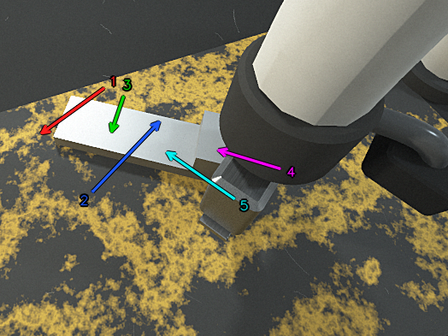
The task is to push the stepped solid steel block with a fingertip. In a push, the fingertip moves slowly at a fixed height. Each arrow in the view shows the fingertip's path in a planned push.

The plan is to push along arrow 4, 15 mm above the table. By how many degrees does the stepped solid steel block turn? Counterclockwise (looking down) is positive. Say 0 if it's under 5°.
0
